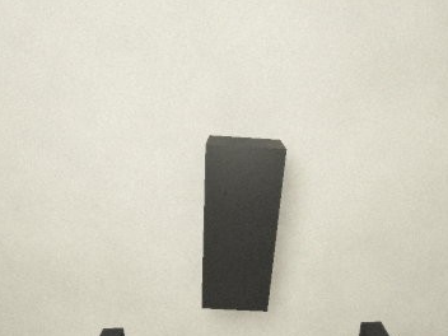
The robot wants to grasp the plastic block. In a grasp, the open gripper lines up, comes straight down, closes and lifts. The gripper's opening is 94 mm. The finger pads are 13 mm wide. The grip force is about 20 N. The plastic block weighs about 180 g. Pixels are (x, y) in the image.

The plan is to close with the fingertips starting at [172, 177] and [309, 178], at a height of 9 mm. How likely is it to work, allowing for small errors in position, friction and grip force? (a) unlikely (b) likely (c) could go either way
b
